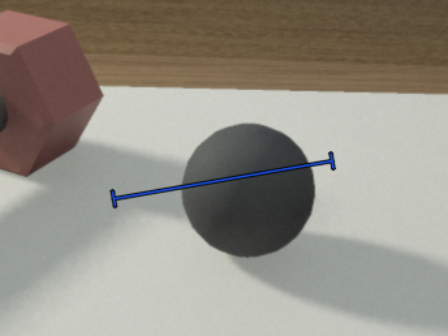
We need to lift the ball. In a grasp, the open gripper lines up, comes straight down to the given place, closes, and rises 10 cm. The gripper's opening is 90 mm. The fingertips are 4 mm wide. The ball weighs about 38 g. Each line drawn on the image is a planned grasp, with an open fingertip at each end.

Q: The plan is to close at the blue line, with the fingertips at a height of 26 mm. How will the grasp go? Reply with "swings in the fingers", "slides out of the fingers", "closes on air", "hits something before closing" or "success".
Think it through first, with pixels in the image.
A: Open fingertips: [113, 198] and [332, 160]
Way in: clear.
The fingers overlap it by 22 mm from their tips.
Width at the pads: 47 mm
Once gripped, the pads press on it about 15° from head-on.
Weight: about 38 g
Center of mass: [248, 190], 8 mm horizontally from the middle of where it's gripped
The pads can hold that.
Answer: success
